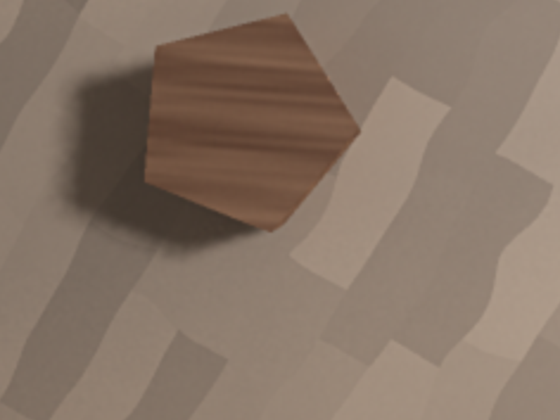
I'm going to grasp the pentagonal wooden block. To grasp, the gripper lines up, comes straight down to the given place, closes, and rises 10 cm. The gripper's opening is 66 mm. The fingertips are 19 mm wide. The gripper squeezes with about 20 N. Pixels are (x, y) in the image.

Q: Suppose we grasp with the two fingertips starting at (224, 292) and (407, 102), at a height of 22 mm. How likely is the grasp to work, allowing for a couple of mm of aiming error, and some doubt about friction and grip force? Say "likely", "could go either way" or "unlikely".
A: likely
